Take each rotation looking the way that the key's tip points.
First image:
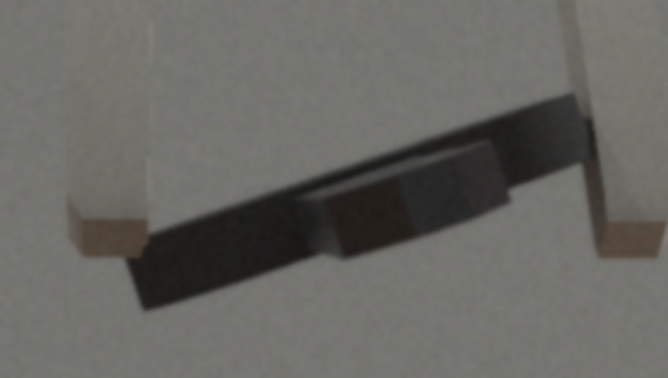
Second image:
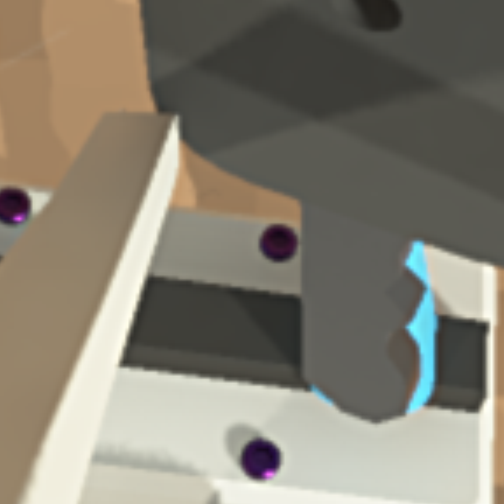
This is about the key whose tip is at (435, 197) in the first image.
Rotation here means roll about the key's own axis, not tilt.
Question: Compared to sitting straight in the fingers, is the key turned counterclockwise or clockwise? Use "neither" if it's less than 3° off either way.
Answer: Clockwise
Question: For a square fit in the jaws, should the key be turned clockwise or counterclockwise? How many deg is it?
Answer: Counterclockwise, 19°
